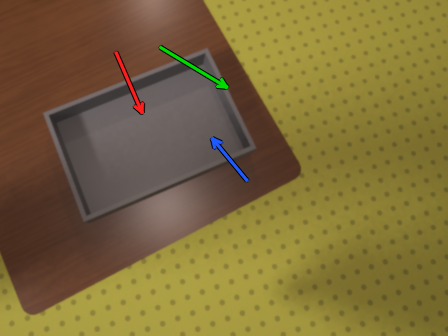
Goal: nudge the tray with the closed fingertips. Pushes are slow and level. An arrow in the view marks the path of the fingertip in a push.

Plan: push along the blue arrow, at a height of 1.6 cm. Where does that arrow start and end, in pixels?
From (246, 180) to (212, 138)

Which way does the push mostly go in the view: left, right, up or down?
up

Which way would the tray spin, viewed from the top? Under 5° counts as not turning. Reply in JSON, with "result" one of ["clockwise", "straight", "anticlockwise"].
{"result": "anticlockwise"}
